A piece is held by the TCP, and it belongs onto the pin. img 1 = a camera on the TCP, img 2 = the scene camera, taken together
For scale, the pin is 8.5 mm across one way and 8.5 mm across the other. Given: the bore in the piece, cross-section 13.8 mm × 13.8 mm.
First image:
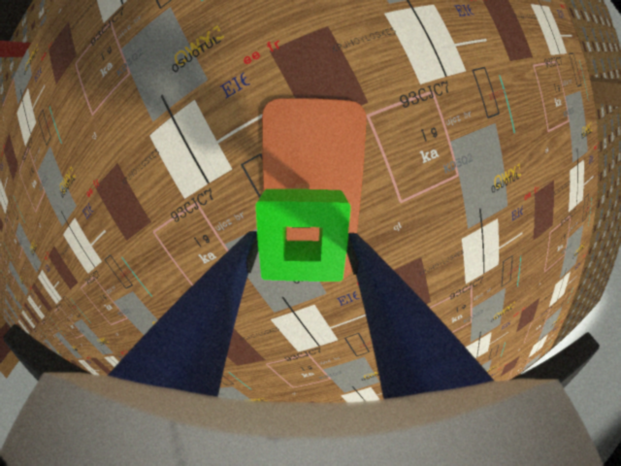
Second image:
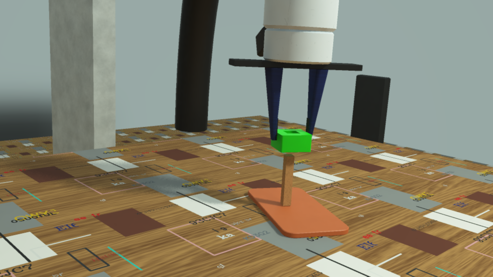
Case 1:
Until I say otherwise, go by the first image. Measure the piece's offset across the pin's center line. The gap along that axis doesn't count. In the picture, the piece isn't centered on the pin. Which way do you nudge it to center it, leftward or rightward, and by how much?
Leftward, 1 mm
